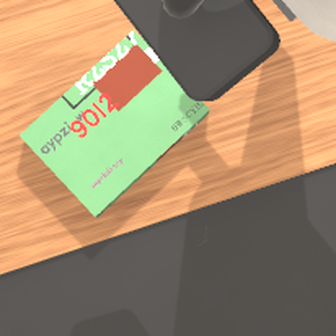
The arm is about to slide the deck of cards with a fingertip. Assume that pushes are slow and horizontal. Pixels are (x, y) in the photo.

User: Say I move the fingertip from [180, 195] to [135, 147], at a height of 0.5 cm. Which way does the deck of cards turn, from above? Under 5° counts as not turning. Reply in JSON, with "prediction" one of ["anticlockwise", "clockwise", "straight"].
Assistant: {"prediction": "straight"}
